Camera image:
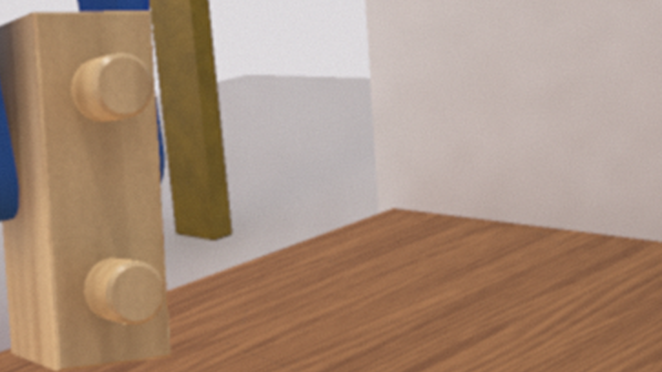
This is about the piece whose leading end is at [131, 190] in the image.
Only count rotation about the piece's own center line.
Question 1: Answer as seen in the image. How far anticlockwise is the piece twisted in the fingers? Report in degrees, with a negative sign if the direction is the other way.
-7
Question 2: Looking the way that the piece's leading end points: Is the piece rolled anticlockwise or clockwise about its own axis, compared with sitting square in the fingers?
Anticlockwise
